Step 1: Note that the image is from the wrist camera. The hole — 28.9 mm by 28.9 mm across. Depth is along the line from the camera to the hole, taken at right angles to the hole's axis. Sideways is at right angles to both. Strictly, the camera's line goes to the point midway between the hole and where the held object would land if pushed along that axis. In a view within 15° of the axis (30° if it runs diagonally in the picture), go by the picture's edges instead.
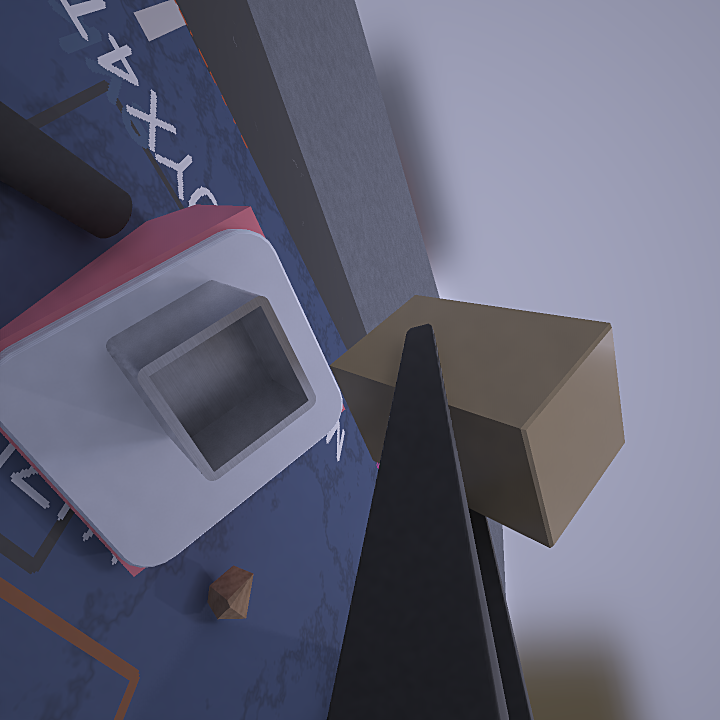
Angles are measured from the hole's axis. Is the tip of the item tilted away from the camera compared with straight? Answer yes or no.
no

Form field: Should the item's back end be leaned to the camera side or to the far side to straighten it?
The back end should be leaned 3° to the camera side.

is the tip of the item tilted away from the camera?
no

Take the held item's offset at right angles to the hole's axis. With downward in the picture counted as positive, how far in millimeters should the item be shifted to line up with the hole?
+19.0 mm

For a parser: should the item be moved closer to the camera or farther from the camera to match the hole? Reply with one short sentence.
It should be moved closer to the camera.

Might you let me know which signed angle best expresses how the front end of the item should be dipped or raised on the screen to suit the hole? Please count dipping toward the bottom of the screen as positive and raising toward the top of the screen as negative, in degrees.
-4°

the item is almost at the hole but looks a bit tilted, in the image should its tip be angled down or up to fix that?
its tip should be angled up.

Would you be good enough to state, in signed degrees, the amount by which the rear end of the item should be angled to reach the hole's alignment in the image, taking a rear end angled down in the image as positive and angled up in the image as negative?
+4°
